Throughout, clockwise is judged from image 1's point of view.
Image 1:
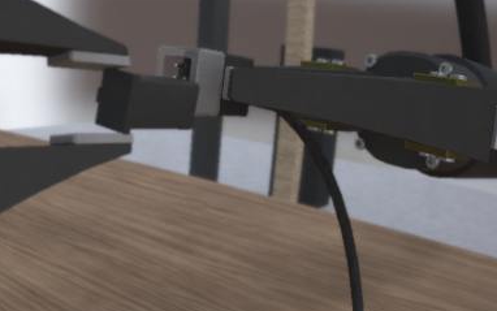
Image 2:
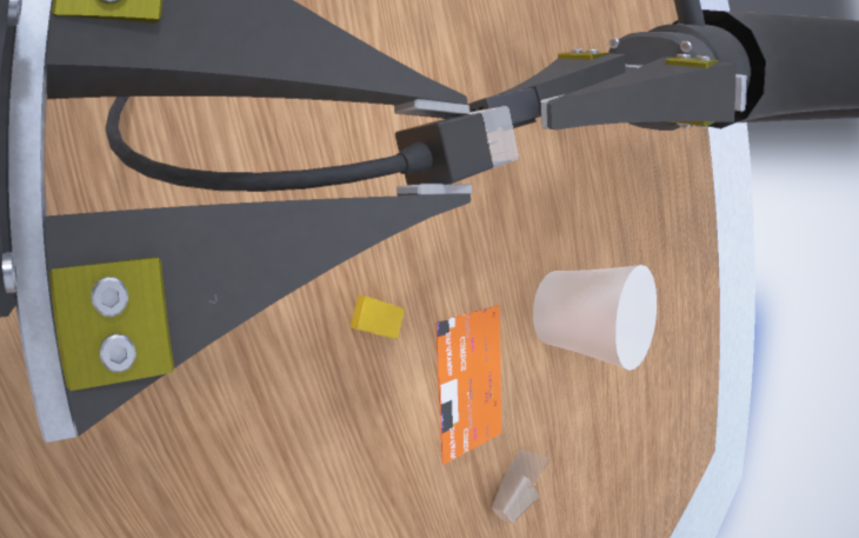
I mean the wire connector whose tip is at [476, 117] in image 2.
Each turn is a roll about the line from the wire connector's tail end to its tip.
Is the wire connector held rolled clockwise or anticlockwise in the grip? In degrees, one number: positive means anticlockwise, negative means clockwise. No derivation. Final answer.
-17

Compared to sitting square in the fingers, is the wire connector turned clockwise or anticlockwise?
Clockwise

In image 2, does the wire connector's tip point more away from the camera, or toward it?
Toward
